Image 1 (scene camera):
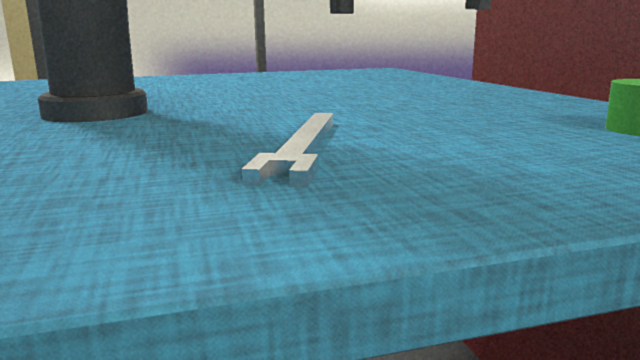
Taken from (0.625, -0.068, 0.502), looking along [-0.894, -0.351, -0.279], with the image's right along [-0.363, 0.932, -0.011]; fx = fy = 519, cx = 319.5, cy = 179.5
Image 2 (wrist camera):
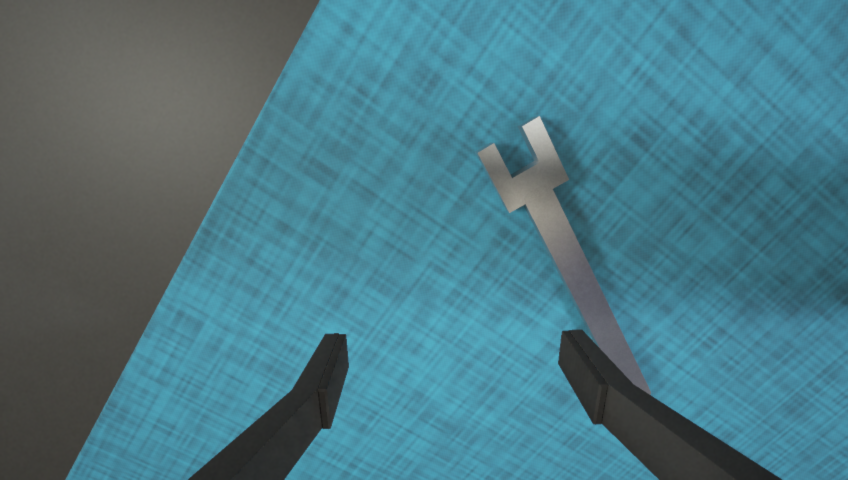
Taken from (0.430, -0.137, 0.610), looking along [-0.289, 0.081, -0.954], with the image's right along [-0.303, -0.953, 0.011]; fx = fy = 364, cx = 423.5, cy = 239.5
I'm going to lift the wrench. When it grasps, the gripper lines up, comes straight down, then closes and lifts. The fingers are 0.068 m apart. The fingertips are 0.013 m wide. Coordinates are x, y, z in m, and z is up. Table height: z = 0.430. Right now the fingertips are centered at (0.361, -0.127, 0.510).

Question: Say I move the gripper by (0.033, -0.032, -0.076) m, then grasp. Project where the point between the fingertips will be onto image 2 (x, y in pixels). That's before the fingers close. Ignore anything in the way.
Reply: (484, 184)

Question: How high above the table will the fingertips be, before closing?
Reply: 0.003 m

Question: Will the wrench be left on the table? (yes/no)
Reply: yes
